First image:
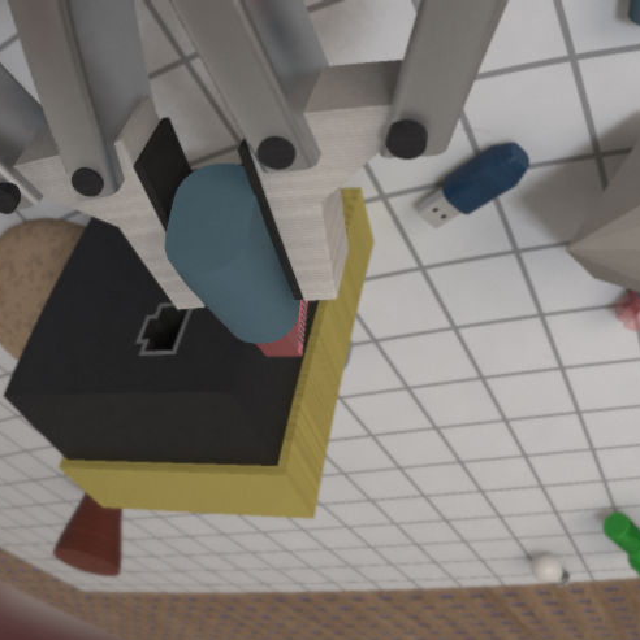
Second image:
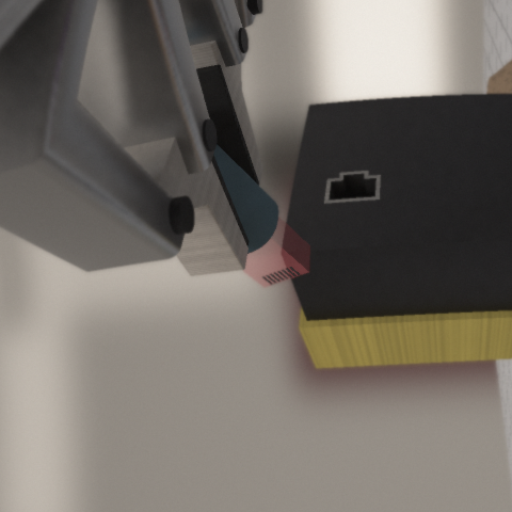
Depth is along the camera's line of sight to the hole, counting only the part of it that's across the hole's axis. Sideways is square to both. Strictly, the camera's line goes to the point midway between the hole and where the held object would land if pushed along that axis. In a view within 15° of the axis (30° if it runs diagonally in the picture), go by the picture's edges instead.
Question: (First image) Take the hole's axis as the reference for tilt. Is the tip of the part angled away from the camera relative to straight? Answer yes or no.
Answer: yes
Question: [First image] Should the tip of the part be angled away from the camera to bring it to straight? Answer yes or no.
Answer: no
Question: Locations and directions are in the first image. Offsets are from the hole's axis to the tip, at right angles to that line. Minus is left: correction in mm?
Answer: -21 mm
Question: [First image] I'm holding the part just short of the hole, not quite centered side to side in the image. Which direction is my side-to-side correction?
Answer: Leftward.
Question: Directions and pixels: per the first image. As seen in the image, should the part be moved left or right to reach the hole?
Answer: Left
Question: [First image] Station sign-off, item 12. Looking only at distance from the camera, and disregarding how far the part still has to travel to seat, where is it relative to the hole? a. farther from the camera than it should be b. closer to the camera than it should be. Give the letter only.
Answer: b
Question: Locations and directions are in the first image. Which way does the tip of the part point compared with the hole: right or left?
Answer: Right
